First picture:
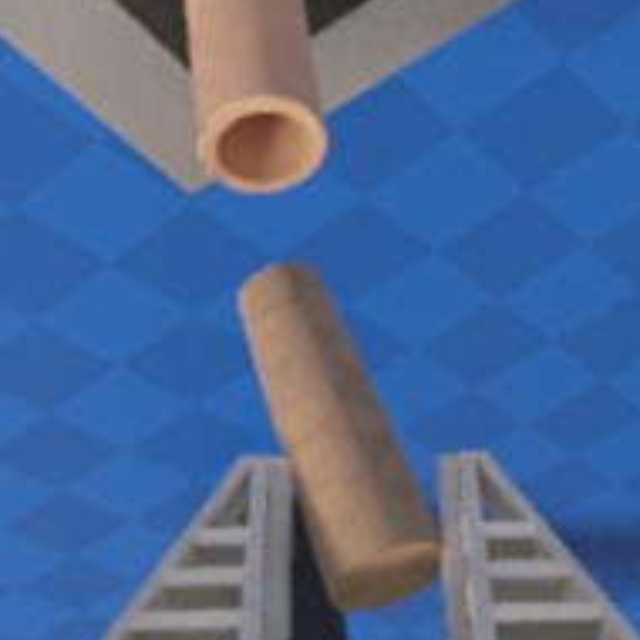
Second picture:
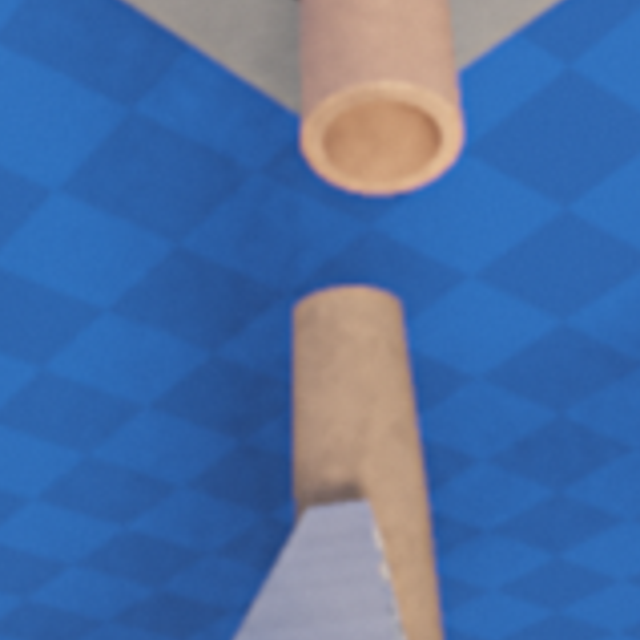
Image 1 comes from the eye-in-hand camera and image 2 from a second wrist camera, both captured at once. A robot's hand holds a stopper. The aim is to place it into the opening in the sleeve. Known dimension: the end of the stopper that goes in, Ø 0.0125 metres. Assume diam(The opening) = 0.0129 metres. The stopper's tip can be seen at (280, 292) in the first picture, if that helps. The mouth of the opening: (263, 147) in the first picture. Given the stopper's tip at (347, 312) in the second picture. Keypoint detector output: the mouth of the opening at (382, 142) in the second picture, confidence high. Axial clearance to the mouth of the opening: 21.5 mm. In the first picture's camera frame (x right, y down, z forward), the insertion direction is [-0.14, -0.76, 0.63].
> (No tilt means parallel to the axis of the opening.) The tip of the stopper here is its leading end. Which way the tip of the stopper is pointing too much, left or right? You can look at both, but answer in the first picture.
It points too much to the left.

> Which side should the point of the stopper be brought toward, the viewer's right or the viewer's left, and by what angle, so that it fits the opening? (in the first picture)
The viewer's right, 11°
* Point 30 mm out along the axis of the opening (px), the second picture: (396, 378)
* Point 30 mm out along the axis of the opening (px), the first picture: (286, 322)
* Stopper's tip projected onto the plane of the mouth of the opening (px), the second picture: (340, 148)

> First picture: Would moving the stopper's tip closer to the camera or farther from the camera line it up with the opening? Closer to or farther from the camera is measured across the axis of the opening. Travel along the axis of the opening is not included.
Closer

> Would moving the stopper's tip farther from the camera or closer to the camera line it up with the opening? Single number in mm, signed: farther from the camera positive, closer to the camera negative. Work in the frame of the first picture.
-4.5
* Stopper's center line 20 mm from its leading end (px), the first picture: (329, 419)
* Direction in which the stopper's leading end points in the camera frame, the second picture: [-0.07, -0.92, 0.38]
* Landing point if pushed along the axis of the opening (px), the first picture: (264, 172)
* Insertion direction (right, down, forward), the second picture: [-0.04, -0.84, 0.54]
